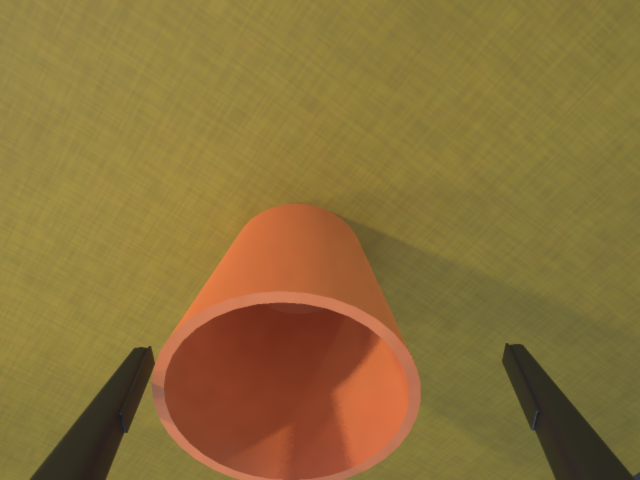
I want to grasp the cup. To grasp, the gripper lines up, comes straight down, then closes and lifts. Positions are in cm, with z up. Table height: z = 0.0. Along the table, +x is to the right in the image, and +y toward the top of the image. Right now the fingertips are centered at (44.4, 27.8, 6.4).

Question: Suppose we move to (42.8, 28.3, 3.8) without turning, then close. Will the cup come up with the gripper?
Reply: Yes.

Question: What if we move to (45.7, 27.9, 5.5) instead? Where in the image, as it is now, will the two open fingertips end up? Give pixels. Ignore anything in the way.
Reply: (201, 332) and (537, 330)

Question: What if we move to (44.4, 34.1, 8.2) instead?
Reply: (84, 194) and (578, 188)
